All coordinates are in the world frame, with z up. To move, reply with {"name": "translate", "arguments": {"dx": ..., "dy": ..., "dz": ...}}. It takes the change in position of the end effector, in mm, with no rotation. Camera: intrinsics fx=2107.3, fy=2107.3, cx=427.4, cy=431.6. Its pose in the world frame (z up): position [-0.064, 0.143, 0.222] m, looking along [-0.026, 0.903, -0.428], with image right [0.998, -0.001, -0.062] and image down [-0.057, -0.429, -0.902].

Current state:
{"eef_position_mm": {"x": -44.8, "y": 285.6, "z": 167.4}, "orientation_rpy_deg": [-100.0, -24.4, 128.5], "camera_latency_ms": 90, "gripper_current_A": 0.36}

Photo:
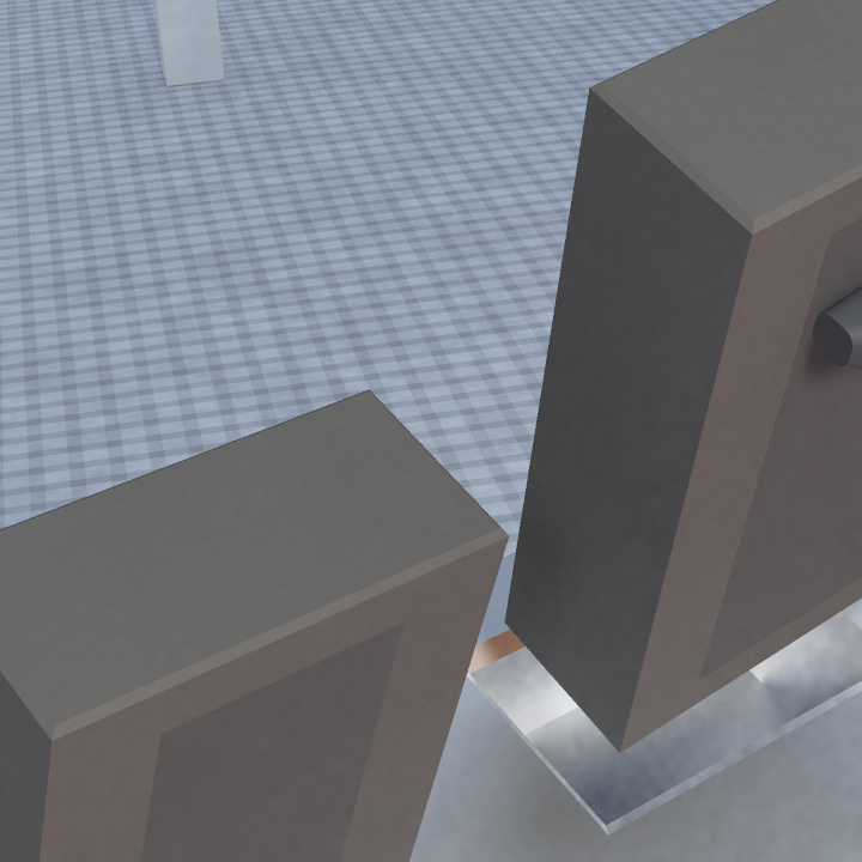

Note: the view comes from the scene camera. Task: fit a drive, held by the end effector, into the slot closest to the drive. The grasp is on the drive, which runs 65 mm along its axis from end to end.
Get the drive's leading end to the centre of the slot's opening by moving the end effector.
{"name": "translate", "arguments": {"dx": -1.2, "dy": 5.1, "dz": -9.6}}
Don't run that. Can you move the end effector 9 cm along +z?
{"name": "translate", "arguments": {"dx": 0.0, "dy": 0.0, "dz": 90.0}}
